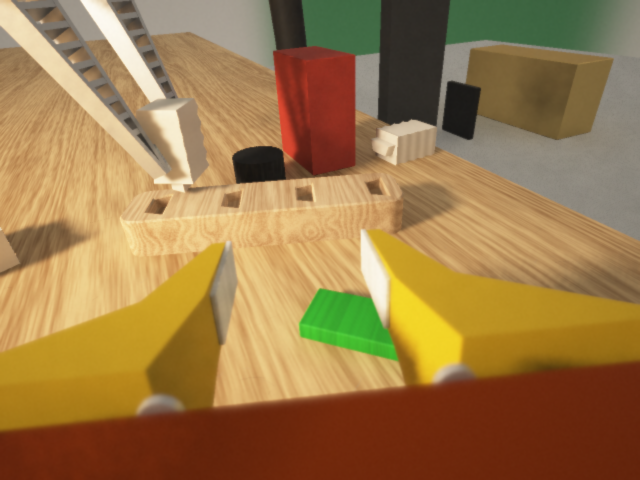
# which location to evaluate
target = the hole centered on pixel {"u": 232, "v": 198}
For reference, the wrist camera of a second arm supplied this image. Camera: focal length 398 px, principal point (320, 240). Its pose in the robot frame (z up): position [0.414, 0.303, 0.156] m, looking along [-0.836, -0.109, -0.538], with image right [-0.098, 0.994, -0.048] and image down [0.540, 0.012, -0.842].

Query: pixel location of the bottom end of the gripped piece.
(185, 184)
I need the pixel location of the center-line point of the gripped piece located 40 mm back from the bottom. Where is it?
(168, 114)
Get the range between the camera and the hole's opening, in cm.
22.4 cm
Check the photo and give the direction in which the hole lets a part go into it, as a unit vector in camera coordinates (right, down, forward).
[0.05, 0.84, 0.54]
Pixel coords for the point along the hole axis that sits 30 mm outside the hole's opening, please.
(222, 145)
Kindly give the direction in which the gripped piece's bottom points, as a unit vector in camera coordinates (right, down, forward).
[0.03, 0.84, 0.54]
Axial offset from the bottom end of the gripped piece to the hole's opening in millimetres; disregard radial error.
2.5 mm
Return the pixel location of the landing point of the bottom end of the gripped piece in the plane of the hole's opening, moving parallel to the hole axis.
(186, 188)
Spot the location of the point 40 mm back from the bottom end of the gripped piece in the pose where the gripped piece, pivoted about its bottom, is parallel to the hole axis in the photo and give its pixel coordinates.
(167, 114)
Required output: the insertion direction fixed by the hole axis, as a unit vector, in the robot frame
[0.00, 0.00, -1.00]
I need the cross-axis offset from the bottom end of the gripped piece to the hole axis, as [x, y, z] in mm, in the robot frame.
[13.1, 31.5, 0.0]
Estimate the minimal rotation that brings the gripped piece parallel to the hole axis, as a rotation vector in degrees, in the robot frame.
[1, 0, 0]
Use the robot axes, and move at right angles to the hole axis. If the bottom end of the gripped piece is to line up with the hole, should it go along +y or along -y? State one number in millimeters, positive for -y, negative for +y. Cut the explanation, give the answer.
-31.5
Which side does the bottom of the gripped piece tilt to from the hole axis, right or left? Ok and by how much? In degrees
Left, 0.6°
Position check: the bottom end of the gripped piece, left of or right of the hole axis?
Left
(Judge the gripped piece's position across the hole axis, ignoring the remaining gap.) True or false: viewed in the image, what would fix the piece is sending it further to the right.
True
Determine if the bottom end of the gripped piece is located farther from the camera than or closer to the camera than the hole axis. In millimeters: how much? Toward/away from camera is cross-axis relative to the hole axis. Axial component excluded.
Farther, 24.8 mm
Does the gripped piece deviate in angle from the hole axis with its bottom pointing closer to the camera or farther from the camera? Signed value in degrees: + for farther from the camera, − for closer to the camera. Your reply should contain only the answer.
0.7
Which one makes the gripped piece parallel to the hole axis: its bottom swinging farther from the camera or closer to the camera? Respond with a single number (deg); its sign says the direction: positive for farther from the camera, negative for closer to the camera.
-0.7
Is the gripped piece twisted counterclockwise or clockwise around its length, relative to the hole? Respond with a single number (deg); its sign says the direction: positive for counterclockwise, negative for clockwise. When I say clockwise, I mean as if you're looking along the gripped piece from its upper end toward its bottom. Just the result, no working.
-11.3
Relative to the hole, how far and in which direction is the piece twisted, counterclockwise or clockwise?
It's twisted 11.3° clockwise.
